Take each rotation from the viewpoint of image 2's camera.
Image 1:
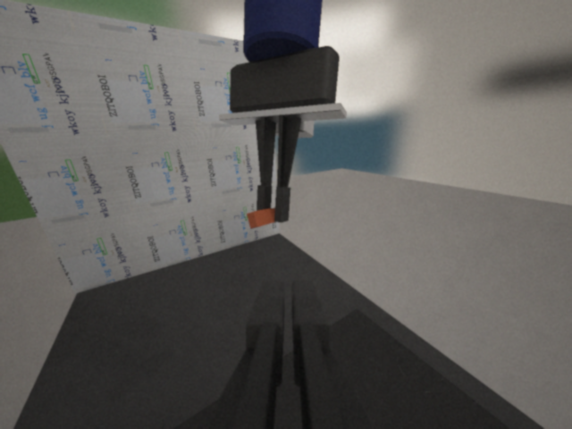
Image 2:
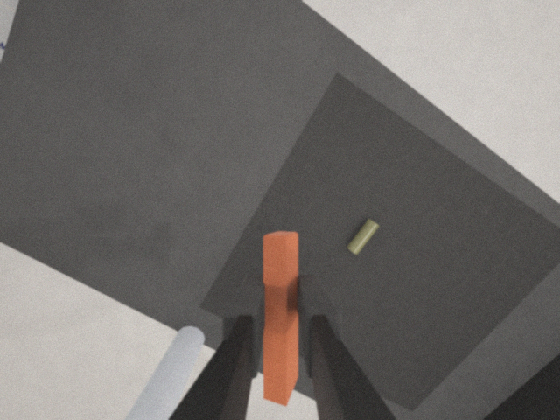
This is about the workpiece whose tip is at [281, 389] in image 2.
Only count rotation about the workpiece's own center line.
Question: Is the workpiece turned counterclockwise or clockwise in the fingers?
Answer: Clockwise
